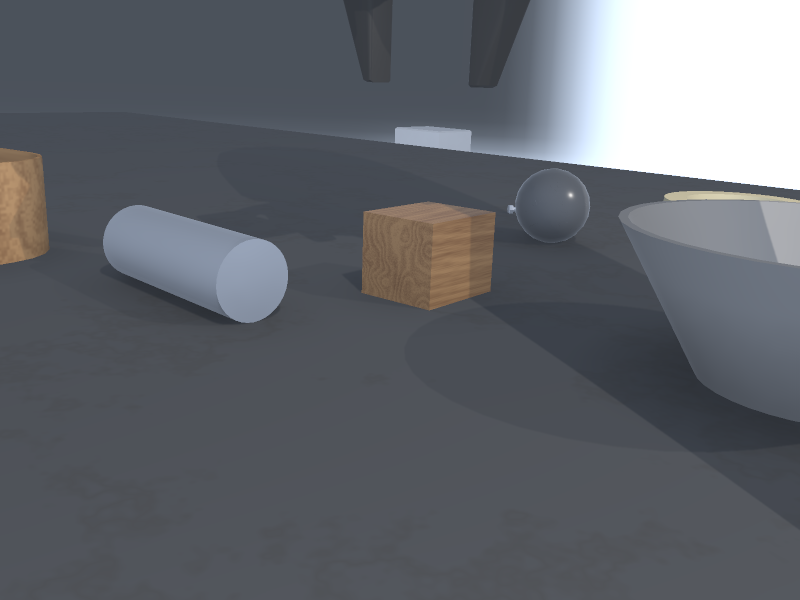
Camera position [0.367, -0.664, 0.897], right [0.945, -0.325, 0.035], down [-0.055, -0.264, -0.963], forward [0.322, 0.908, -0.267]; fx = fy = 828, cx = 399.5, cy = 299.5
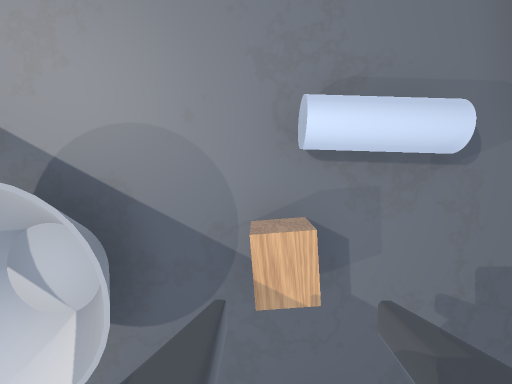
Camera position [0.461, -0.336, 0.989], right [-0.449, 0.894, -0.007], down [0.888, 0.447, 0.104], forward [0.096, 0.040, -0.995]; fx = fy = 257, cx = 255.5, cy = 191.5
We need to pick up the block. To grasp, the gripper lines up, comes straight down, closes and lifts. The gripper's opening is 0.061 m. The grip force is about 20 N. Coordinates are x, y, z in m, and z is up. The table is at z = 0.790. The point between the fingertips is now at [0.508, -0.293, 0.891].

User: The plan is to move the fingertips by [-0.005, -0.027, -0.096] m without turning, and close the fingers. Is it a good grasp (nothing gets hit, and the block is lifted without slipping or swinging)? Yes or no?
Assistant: No
